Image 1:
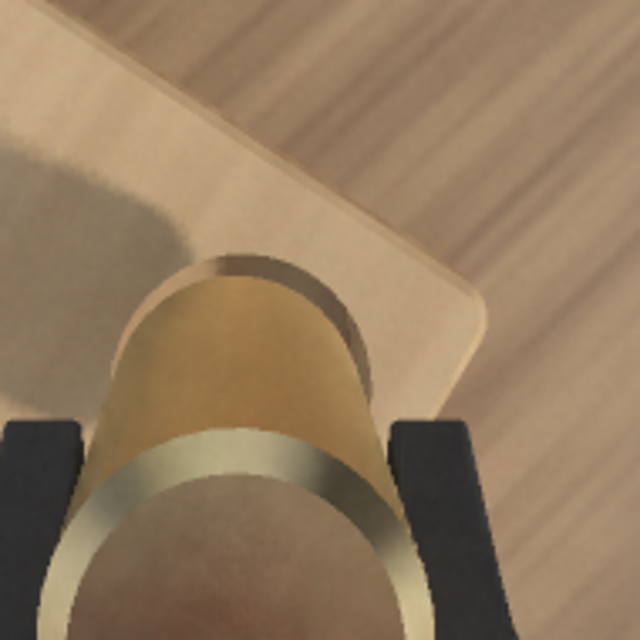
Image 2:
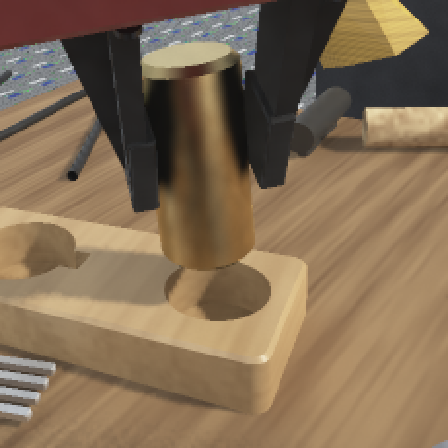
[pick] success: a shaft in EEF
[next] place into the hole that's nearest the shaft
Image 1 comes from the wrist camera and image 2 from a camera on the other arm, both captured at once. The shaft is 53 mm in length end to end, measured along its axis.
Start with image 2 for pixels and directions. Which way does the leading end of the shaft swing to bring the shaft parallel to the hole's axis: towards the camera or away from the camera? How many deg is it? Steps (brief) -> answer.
Leading end at [208, 248]
50 mm back along its center line: [187, 64]
If it were straight, that would be at [201, 63]
The difference has a component of 0.1 px away from the camera
At about 1.22 px/mm, that's 0.1 / 1.22 = 0.1 mm
Its rear end leans asin(0.1 / 50) = 0° that way
Final answer: 0 degrees
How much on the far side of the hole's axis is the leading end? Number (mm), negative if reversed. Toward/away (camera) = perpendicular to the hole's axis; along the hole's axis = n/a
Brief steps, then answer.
Image 2: leading end at [208, 248], hole at [216, 288]
Image 1: leading end at [235, 399], hole at [241, 389]
Let g be the gap along the axis, d the offset away from image 2's camera, and s the offset to the right in image 2
s ≈ -1.8 mm
In image 2 it looks 10.1 mm out along the axis: 0.82 g + 0.57 d = 10.1
In image 1 it looks 0.8 mm out along the axis: 0.28 g - 0.86 d + 0.43 s = 0.8
Solving: g = 11.1 mm, d = 1.8 mm
Final answer: 1.8
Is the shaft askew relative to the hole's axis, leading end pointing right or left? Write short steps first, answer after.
Leading end at [208, 248]
50 mm back along its center line: [187, 64]
If it were straight, that would be at [201, 63]
The difference has a component of 14.1 px left
At about 4.35 px/mm, that's 14.1 / 4.35 = 3.2 mm
Its rear end leans asin(3.2 / 50) = 4° that way, so its leading end points right
Final answer: Right
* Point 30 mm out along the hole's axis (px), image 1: [265, 494]
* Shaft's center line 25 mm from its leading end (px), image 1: [235, 489]
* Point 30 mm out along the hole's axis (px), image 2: [213, 186]
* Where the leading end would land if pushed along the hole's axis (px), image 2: [209, 284]
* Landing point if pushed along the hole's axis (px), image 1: [229, 368]
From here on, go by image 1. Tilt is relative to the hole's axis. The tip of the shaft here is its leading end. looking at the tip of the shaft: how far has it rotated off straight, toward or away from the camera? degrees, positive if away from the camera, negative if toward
+2°
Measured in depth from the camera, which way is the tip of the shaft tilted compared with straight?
Away from the camera
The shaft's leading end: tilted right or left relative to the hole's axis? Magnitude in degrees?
3 degrees right
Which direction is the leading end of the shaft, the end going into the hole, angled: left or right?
right
